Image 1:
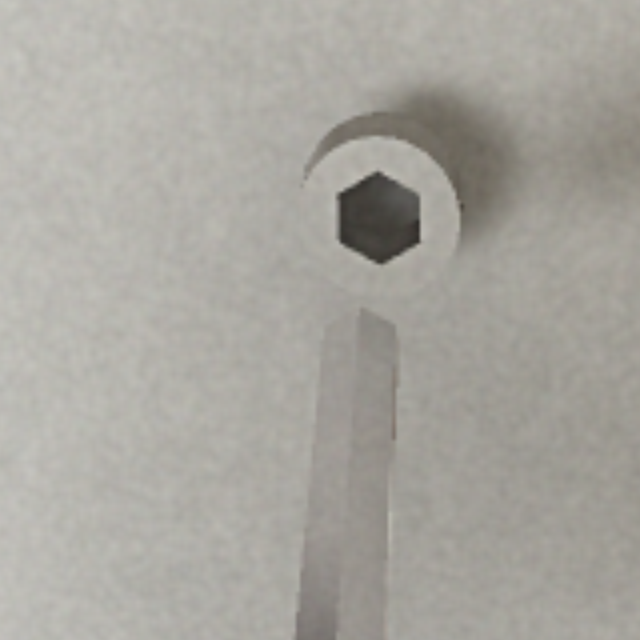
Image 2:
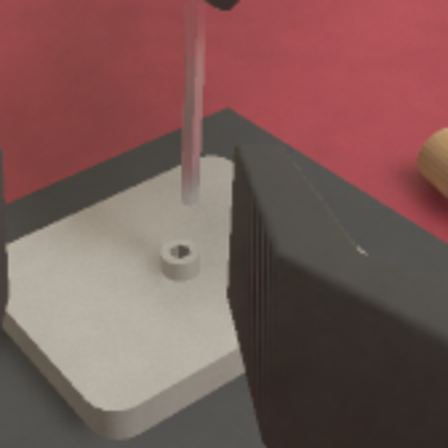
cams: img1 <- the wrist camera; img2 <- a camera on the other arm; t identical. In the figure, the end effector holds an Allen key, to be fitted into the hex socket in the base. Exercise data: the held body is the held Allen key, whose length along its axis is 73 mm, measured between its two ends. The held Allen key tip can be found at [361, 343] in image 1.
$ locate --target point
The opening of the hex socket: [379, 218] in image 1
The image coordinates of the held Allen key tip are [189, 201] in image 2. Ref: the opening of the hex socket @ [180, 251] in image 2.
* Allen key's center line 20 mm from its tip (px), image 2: [192, 117]
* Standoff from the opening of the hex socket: 12.6 mm
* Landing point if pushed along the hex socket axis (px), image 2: [190, 247]
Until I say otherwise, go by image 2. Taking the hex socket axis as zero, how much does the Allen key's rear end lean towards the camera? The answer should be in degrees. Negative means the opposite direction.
-3
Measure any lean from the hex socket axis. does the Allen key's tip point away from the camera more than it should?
no
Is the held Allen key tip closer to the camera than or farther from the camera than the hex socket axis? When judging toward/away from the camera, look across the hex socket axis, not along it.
Farther
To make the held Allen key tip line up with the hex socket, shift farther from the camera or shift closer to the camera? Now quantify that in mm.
1.2 mm closer
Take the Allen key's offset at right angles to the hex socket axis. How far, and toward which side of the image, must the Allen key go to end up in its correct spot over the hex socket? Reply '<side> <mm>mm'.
left 2.4mm
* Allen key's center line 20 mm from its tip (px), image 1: [349, 522]
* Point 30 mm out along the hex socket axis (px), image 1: [349, 409]
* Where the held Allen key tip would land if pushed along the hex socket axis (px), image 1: [372, 268]
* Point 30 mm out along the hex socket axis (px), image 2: [175, 135]
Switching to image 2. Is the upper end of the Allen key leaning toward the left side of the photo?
No
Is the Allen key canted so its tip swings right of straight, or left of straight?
Left
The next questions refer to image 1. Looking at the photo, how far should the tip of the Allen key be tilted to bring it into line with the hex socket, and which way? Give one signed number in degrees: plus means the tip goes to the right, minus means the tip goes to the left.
2°
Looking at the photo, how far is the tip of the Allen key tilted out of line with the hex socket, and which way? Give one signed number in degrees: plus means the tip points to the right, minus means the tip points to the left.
-2°
